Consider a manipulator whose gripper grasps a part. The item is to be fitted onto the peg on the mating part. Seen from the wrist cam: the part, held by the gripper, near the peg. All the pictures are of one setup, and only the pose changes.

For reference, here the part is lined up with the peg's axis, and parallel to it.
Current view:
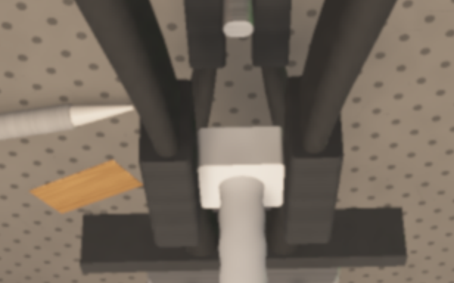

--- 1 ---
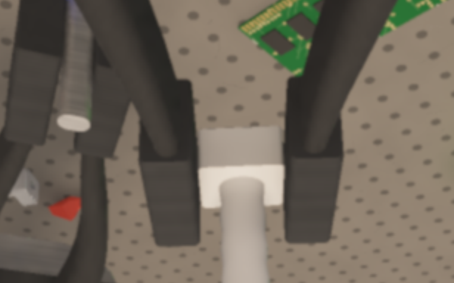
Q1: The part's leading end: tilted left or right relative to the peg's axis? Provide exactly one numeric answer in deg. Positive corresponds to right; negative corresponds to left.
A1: -1

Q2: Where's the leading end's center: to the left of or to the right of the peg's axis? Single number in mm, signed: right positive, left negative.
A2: +31

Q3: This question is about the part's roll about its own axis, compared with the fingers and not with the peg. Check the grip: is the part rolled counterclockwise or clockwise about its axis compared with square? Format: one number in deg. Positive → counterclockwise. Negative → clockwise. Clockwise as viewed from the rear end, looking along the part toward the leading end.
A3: 0

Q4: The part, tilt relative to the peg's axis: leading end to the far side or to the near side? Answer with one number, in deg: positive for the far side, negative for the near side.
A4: -2
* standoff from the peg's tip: 1 mm

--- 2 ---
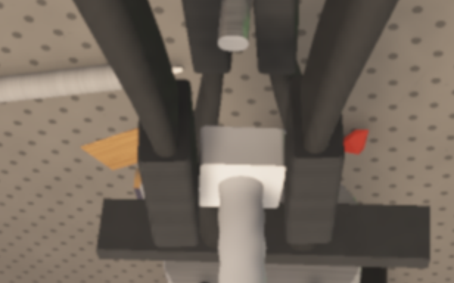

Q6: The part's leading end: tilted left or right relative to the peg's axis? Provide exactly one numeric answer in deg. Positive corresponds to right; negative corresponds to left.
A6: -4

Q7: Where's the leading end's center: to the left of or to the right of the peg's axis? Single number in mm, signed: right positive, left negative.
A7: +3

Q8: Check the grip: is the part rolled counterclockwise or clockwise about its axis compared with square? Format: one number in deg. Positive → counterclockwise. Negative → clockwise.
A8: -5

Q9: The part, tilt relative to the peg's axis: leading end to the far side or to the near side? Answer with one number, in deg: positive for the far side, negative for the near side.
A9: +4
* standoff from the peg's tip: 21 mm

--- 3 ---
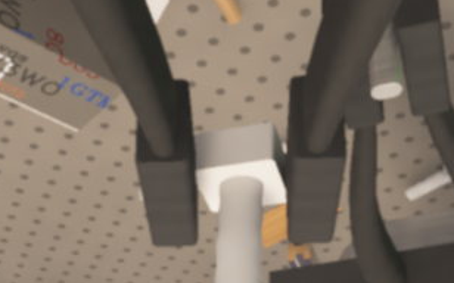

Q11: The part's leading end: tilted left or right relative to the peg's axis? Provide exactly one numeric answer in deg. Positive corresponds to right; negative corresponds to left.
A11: +2

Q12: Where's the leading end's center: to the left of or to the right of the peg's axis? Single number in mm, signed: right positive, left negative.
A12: -28

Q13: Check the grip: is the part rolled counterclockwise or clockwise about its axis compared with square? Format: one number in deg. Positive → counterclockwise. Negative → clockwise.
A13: +14

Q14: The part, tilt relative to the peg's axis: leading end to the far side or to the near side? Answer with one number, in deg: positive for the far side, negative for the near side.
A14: +1
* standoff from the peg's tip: 12 mm
